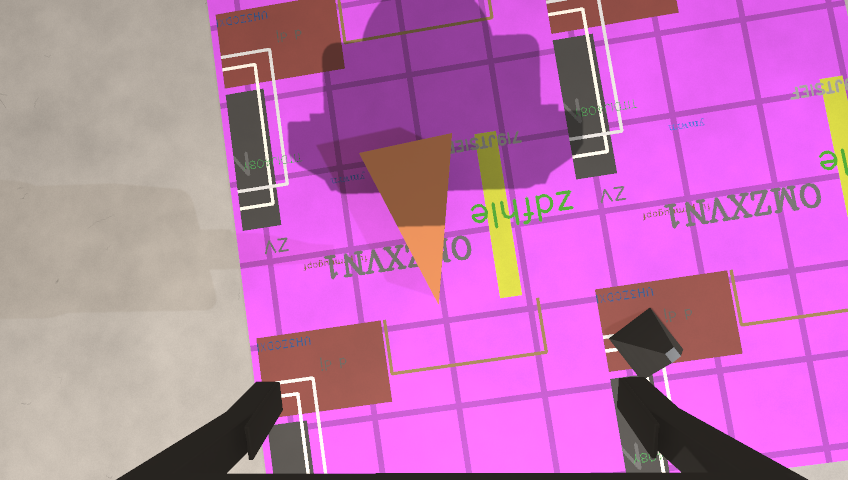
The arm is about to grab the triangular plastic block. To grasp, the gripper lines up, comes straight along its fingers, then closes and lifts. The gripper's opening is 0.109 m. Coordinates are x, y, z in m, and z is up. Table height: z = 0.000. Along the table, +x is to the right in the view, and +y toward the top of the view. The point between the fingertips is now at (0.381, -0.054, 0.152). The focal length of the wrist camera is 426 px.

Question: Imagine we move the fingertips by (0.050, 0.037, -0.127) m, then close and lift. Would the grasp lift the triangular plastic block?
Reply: No.

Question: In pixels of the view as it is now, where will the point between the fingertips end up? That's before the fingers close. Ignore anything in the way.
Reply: (525, 270)

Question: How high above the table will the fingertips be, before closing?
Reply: 0.025 m
